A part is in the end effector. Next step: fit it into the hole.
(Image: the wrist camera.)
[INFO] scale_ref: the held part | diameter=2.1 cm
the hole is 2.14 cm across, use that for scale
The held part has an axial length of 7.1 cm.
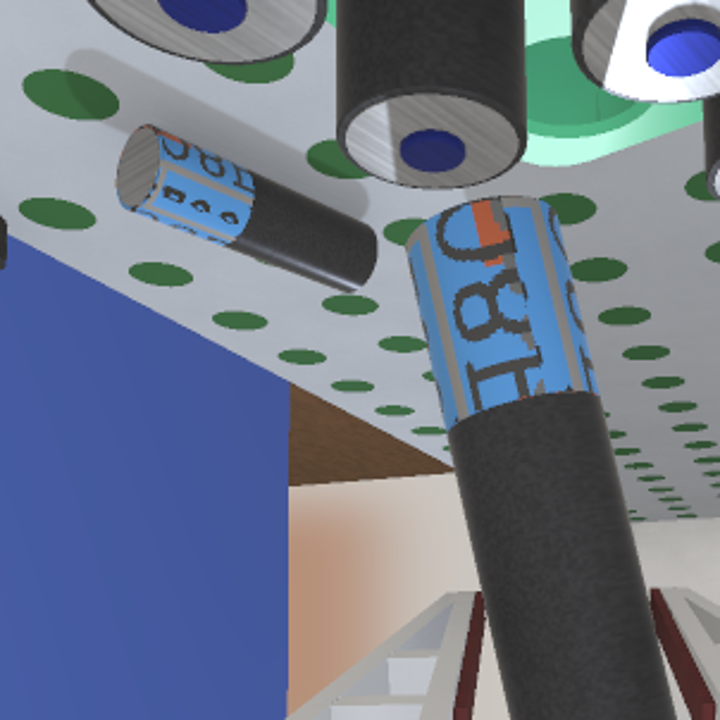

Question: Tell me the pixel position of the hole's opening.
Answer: [572, 91]
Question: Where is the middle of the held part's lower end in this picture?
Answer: [481, 233]
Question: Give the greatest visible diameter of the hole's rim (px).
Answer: 156
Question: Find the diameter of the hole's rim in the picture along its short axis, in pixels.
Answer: 91
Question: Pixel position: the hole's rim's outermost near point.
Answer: [575, 42]
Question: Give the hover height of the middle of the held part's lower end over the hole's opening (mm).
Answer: 20.5
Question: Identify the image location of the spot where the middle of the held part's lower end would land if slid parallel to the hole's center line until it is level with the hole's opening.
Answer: [479, 89]
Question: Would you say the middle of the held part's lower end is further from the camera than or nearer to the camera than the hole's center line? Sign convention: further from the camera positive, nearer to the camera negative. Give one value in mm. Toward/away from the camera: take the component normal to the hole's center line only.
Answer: -0.9
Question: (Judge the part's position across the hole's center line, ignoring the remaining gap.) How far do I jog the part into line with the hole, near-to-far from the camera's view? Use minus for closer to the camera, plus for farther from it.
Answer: +0.9 mm
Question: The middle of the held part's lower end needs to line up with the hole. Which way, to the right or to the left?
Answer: Right
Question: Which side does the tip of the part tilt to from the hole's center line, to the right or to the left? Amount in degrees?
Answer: 12° left
